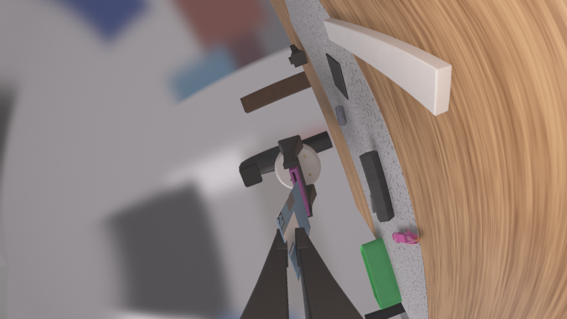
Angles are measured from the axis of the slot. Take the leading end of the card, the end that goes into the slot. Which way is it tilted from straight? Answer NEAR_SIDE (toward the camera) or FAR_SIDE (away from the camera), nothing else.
FAR_SIDE

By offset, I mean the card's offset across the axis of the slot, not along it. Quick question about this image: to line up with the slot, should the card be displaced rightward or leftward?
It should be displaced leftward.

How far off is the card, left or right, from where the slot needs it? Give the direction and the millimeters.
3.7 mm right

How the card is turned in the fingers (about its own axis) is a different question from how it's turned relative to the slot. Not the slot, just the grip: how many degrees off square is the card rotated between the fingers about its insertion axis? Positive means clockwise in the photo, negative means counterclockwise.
-14.9°

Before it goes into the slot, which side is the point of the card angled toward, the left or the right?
It's angled toward the right.
